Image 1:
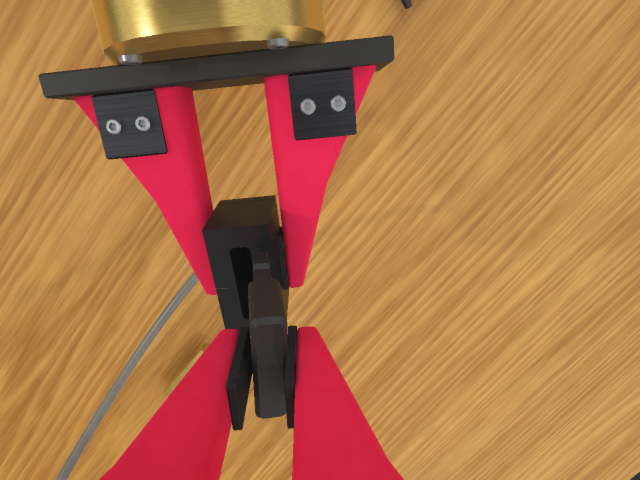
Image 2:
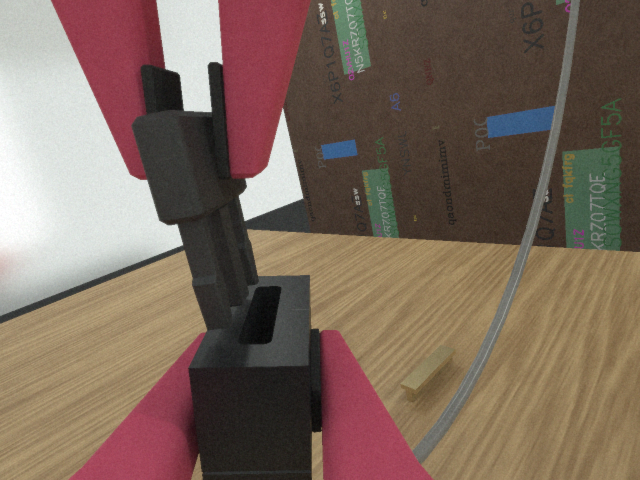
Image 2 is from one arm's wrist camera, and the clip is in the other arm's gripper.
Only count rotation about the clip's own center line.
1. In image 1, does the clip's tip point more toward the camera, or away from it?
away
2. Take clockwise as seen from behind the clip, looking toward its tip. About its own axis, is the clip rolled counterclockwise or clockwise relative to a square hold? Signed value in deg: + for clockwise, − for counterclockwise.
3
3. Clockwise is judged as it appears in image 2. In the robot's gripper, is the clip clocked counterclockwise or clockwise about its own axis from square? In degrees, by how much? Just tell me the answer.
3° clockwise
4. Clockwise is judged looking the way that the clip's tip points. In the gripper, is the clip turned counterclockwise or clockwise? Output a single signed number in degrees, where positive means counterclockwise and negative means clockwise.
-3
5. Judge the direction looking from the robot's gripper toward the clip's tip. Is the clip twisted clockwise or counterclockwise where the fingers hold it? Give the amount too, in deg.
3° clockwise
